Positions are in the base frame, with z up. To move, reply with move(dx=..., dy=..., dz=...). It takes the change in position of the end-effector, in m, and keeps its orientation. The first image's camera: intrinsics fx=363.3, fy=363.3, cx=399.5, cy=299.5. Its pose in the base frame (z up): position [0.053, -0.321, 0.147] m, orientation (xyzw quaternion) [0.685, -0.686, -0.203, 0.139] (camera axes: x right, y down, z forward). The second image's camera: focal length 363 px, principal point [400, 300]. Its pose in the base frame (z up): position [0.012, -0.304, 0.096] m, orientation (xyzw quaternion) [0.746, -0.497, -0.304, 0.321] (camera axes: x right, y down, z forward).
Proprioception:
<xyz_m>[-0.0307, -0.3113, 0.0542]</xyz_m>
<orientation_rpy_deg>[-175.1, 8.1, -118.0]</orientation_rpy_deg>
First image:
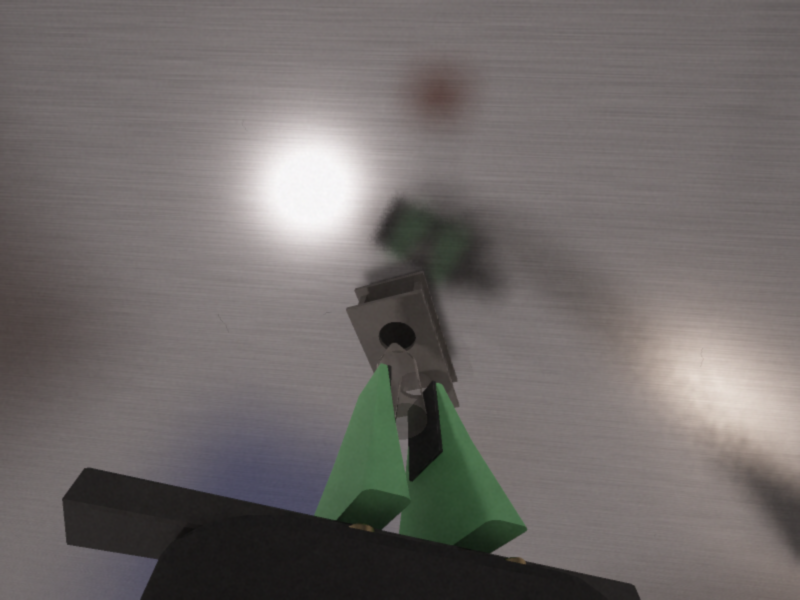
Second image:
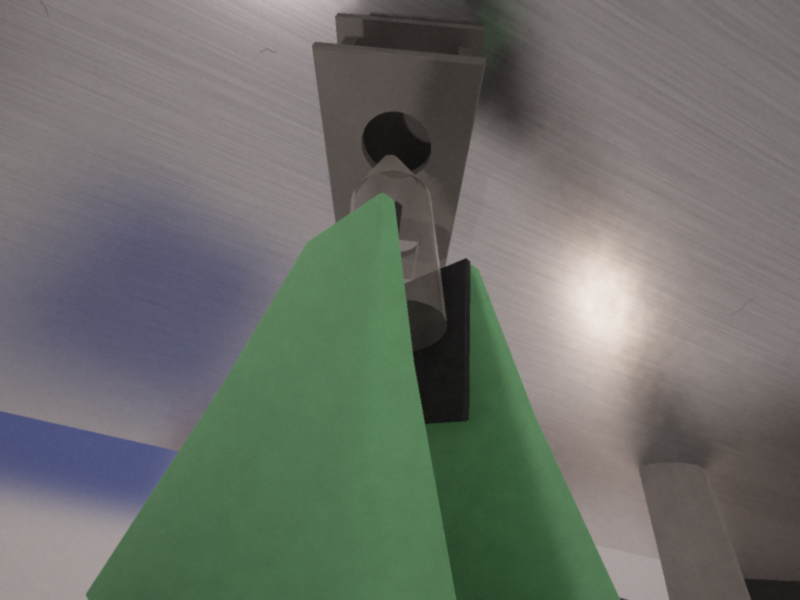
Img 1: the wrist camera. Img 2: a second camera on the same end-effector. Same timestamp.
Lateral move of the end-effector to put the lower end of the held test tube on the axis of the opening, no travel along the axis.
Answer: move(dx=-0.0011, dy=-0.0004, dz=0.0000)

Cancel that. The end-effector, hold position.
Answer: move(dx=0.0000, dy=0.0000, dz=0.0000)

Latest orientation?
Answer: [-175.1, 8.1, -118.0]
